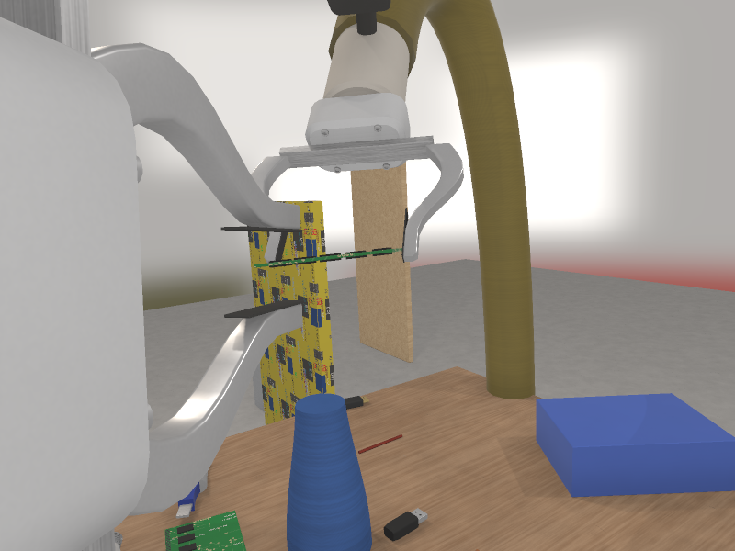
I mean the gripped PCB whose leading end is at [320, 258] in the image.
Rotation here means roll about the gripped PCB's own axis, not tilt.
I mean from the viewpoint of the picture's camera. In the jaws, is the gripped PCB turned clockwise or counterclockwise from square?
counterclockwise
